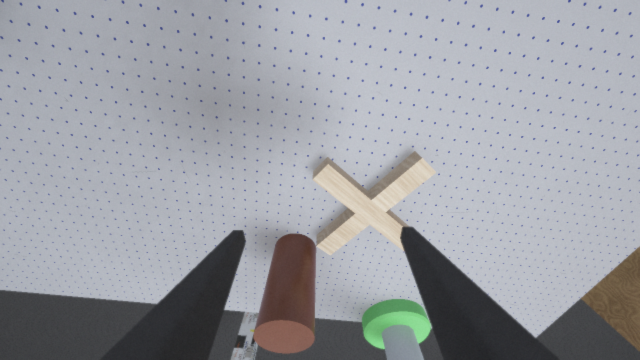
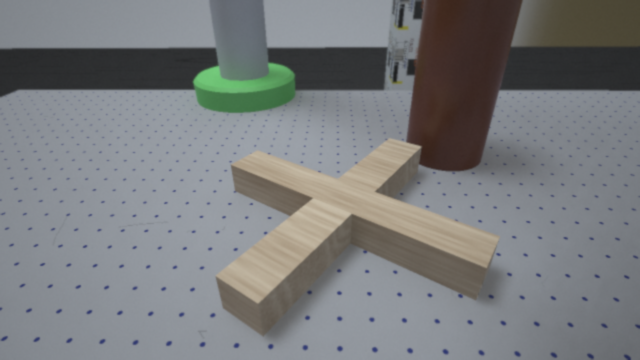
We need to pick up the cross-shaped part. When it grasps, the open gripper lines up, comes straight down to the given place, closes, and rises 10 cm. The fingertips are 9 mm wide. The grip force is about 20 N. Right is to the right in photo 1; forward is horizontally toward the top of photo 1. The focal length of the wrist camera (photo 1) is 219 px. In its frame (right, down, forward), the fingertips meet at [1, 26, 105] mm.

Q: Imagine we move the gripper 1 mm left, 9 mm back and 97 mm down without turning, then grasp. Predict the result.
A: It slips out as the fingers close.

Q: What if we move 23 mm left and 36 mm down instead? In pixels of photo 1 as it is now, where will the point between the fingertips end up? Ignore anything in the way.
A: [285, 194]

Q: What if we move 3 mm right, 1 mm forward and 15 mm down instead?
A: [328, 214]

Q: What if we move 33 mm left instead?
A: [253, 234]

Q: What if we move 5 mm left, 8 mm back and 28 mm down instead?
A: [314, 212]

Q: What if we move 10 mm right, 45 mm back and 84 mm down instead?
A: [331, 208]

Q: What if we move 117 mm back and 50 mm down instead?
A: [321, 293]

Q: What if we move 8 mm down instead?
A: [322, 223]
